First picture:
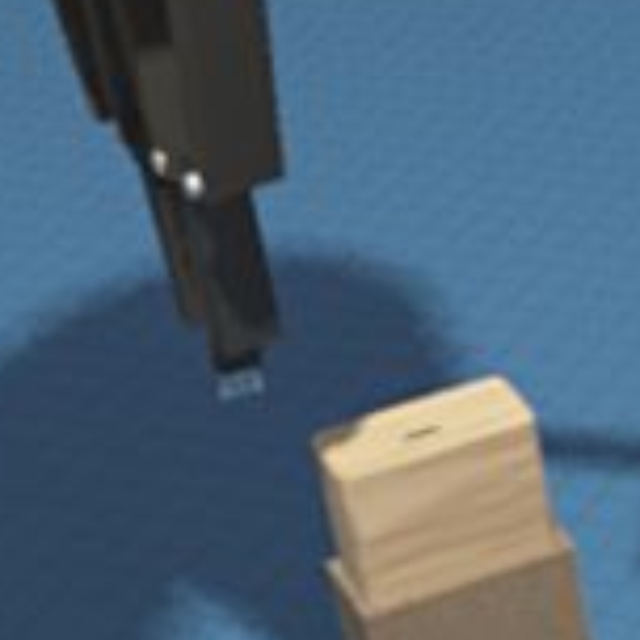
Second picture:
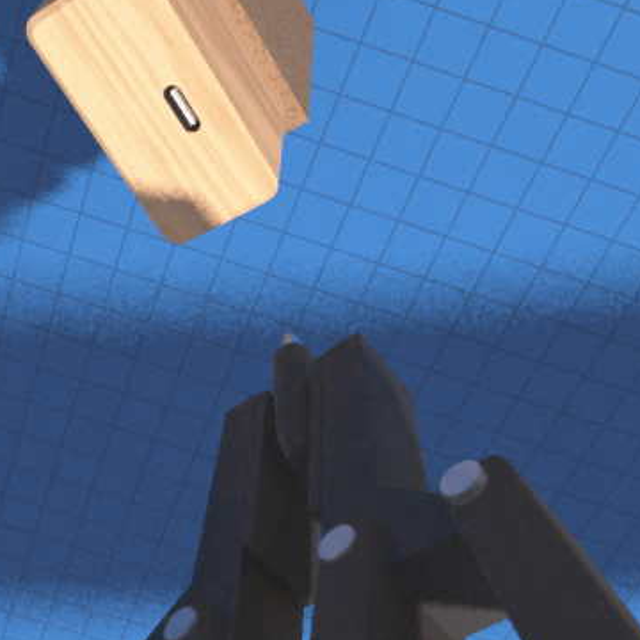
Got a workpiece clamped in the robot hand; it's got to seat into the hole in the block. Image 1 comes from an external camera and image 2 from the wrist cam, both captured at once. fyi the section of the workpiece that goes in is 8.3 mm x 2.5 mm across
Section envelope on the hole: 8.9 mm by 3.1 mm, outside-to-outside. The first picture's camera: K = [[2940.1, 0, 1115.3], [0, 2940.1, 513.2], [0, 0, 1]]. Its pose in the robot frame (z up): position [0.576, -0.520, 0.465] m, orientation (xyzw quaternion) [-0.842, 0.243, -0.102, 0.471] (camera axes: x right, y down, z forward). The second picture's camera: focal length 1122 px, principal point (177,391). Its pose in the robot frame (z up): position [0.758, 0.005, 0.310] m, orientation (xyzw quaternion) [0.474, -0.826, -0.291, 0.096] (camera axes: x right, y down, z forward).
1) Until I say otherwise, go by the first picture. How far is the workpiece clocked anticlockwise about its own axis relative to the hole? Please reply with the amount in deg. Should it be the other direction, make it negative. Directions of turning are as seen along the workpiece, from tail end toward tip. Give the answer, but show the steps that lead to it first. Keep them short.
Across its tip, its midline runs from (222,398) to (258,387)
Matched to the hole, that would run from (221,396) to (259,388)
So it's rolled about 8° anticlockwise
Final answer: 8
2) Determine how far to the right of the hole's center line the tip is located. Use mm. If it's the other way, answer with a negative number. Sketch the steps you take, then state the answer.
Tip at (240,392), hole at (422,433)
Gap along the axis ≈ 24.6 mm
Pushed straight in, it lands at (264,489)
Its miss has a component of 165.9 px to the left
Scale that way ≈ 4.64 px/mm
Offset = 165.9 / 4.64 = 35.8 mm
Final answer: -35.8
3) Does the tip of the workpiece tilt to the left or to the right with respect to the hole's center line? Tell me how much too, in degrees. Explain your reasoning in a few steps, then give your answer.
Tip at (240,392)
10 mm back along its center line: (236,353)
If it were straight, that would be at (230,352)
The difference has a component of 6.0 px to the right
At about 4.87 px/mm, that's 6.0 / 4.87 = 1.2 mm
Its tail end leans asin(1.2 / 10) = 7° that way, so its tip points to the left
Final answer: 7 degrees left
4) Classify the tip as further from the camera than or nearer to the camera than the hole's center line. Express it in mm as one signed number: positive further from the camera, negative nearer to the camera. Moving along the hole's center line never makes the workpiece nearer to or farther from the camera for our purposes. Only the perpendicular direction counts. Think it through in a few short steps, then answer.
The first picture: tip at (240,392), hole at (422,433)
The second picture: tip at (300,352), hole at (182,109)
Let g be the gap along the axis, d the offset away from the first picture's camera, and s the offset to the right in the first picture
s ≈ -35.8 mm
In the first picture it looks 16.2 mm out along the axis: 0.87 g + 0.49 d + 0.01 s = 16.2
In the second picture it looks 29.5 mm across the axis (right is positive): -0.79 d - 0.61 s = 29.5
Solving: g = 24.5 mm, d = -9.7 mm
Final answer: -9.7
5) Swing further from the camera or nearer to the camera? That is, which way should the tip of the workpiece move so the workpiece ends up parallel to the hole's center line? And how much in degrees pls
7 degrees nearer
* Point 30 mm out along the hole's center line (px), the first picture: (397,316)
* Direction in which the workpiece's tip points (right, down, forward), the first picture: [-0.10, 0.80, 0.59]
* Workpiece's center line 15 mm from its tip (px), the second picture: (305,394)
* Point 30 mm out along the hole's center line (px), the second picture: (157,186)
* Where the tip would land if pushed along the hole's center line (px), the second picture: (304,277)
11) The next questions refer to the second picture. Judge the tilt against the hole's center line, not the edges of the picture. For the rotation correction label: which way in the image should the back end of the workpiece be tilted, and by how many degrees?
Left, 3°
